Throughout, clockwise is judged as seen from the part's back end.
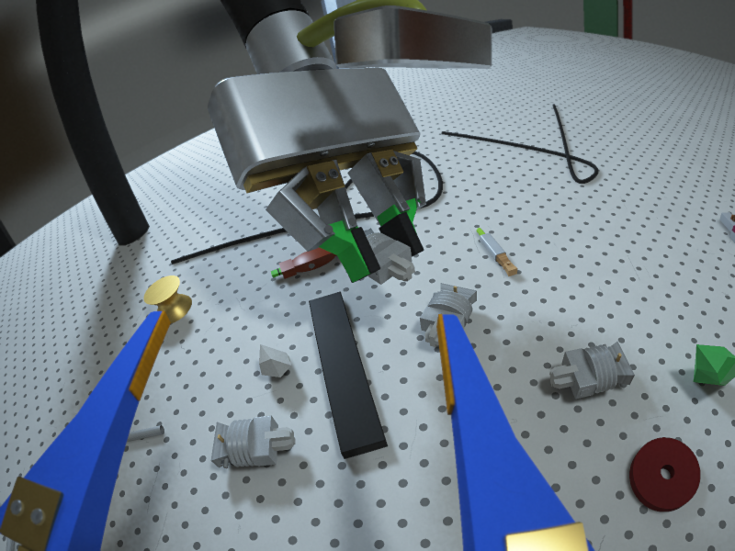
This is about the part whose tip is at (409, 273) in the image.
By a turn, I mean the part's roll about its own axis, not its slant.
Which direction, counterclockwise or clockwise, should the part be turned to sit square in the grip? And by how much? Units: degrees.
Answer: 14 deg counterclockwise
